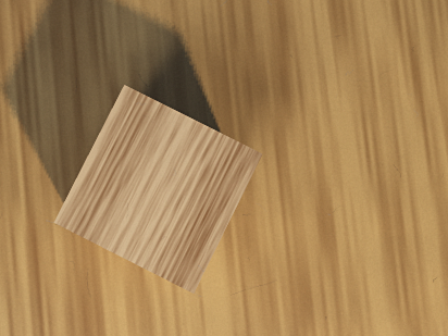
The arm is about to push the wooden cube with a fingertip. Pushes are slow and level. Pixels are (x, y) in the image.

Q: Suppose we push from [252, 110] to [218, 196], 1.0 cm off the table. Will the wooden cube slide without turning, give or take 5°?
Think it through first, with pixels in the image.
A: In the image, it goes mostly down.
The center of mass is at [155, 190].
The push's line passes right of the center of mass.
Pushing down, right of the center of mass, turns it clockwise.
Answer: No.
